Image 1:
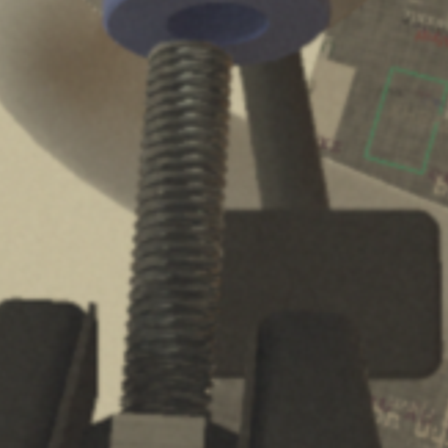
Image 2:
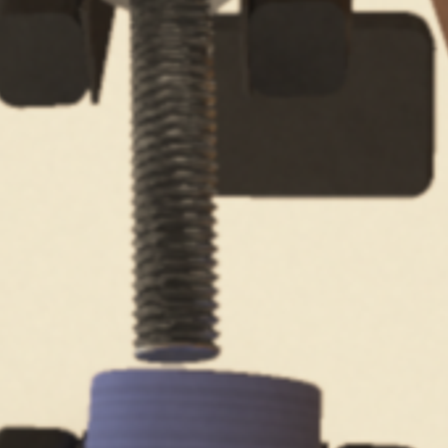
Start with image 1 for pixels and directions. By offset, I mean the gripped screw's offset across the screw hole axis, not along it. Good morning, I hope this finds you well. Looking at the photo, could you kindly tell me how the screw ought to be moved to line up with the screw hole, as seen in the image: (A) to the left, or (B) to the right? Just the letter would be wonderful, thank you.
B
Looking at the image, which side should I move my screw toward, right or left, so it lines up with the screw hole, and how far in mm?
Right, 2.4 mm
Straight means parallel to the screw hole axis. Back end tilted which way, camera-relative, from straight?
Toward the camera.
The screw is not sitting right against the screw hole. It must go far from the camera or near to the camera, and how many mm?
Near to the camera, by 3.3 mm.
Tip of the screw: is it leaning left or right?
Right.
